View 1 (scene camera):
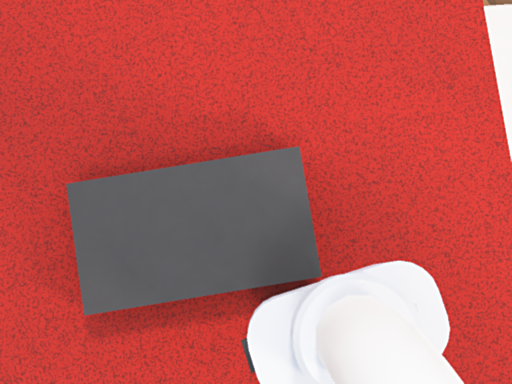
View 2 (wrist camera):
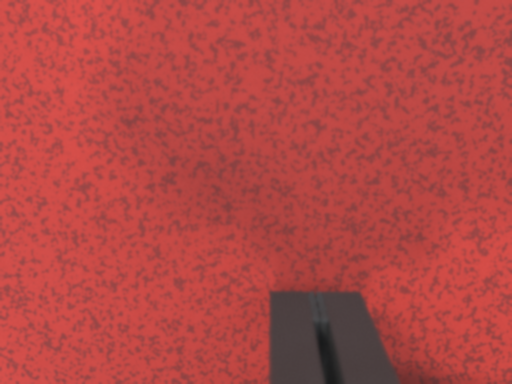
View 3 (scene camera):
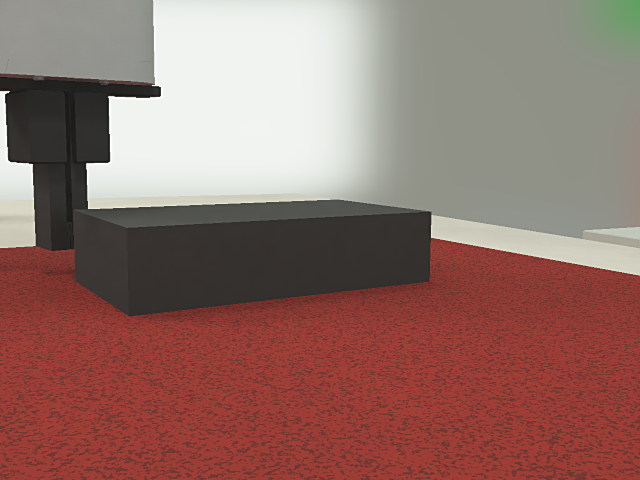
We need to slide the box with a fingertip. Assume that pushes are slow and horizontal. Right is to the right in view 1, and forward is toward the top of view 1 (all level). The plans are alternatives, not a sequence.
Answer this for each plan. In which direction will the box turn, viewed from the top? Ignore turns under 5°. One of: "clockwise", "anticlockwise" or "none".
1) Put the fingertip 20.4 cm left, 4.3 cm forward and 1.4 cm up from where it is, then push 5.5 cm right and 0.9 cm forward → none
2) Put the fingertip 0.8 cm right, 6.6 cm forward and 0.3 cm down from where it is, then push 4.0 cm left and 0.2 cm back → none
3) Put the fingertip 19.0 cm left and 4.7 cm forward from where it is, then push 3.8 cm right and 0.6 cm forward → none
